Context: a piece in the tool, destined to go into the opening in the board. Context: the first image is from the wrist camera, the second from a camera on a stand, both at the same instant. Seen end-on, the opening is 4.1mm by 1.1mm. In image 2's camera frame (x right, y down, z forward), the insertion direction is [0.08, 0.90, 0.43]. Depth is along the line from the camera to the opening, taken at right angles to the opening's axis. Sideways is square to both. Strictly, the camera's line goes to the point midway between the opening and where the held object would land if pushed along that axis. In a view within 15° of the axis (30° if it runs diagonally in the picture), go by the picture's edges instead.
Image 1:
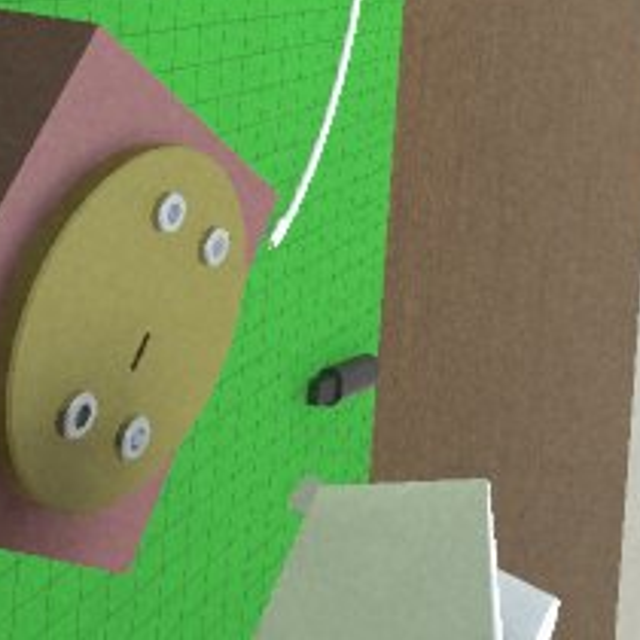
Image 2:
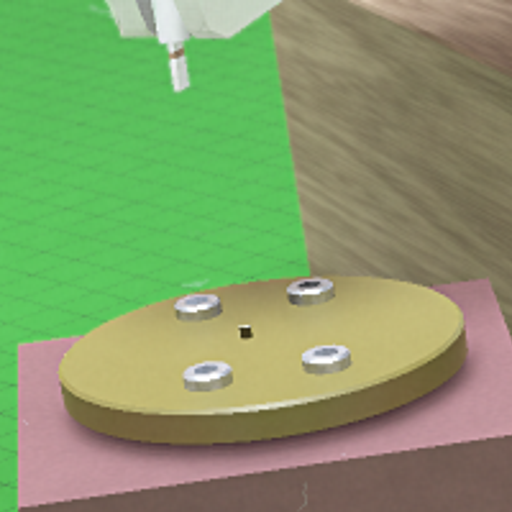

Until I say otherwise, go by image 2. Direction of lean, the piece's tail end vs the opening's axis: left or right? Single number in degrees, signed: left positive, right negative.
-1

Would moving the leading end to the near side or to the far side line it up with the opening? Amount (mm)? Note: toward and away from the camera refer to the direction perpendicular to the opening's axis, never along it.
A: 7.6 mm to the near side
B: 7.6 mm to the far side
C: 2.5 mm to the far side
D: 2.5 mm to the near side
A

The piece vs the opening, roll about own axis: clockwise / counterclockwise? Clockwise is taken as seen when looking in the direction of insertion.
Clockwise

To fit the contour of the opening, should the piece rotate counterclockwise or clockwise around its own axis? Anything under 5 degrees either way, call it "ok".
Counterclockwise

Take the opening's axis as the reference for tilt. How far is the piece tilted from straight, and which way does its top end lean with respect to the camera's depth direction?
8 degrees, top end away from the camera

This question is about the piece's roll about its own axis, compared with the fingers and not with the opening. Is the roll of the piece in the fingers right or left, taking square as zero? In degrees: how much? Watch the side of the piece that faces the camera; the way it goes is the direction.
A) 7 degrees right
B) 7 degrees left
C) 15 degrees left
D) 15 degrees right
D
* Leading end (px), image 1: x=296, y=490
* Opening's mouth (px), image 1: x=141, y=352
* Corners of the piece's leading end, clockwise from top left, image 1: x=306, y=472, x=307, y=475, x=287, y=508, x=286, y=505
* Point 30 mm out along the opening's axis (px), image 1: x=369, y=425
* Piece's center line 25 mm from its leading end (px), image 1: x=511, y=615
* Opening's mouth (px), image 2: x=245, y=332
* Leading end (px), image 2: x=182, y=88
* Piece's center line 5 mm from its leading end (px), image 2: x=174, y=38
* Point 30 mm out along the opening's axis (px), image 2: x=197, y=38
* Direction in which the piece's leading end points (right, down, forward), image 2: [0.09, 0.95, 0.30]
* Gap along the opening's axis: 23.4 mm
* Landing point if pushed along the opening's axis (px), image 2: x=219, y=312
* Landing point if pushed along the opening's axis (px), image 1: x=121, y=426
